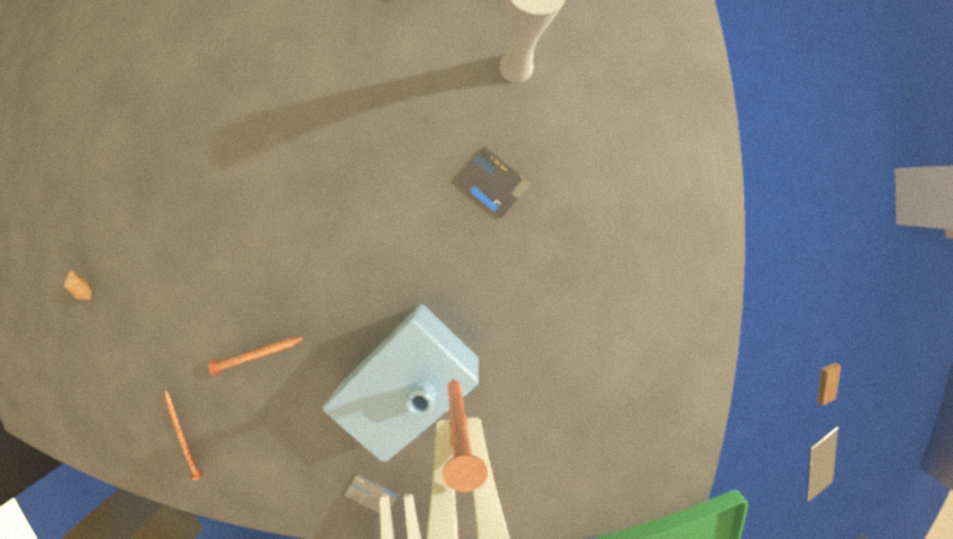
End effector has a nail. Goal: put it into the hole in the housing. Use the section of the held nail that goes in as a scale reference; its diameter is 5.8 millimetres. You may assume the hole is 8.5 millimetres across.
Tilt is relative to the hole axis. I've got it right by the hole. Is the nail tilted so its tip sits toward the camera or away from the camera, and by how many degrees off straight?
Tip away from the camera, 4°
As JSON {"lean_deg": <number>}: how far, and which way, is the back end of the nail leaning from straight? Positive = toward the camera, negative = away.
{"lean_deg": 4}
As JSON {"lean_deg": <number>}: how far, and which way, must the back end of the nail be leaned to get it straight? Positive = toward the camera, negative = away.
{"lean_deg": -4}
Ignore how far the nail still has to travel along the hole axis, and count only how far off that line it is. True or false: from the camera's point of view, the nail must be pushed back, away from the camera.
True
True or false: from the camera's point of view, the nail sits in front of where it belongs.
True
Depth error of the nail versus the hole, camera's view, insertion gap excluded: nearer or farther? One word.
nearer
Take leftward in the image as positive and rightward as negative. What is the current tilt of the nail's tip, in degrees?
5°
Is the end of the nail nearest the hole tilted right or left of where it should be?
left
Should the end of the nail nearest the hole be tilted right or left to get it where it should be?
right
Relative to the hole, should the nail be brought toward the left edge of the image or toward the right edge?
It should be brought toward the left edge.
